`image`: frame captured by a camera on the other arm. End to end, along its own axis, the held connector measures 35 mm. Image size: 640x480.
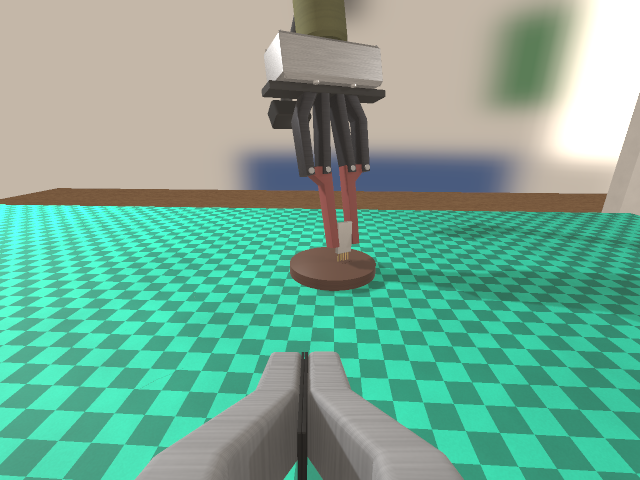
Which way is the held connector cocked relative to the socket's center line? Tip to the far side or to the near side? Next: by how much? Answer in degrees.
0.5° to the far side

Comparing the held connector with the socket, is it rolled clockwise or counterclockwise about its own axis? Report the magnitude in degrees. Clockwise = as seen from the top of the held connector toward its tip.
Can't tell exactly from this view: probably between 22.0° clockwise and 15.0° counterclockwise. I'd look again from closer, or from another side.

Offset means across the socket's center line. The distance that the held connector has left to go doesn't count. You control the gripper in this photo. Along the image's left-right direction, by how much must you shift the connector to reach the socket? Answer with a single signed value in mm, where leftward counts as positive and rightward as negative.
-3.8 mm

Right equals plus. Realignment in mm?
3.8 mm

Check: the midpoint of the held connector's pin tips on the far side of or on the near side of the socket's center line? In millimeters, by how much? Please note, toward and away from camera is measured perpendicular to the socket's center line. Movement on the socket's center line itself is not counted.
Unclear from this view: probably between 4.0 mm to the near side and 6.0 mm to the far side. I'd look again from closer, or from another side.

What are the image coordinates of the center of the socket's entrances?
(347, 262)

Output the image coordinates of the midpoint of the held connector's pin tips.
(343, 260)

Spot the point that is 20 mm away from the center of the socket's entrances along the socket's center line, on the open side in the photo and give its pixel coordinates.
(348, 240)

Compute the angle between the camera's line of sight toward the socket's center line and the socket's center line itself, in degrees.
67.1

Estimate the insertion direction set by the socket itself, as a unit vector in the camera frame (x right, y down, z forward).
[0.00, 0.94, 0.33]

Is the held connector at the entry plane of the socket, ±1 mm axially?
yes

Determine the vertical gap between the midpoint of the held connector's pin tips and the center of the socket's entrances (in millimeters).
0.2

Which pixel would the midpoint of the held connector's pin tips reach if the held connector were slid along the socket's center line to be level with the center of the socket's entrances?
(343, 260)

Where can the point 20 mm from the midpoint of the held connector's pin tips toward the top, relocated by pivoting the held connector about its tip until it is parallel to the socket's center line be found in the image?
(343, 238)
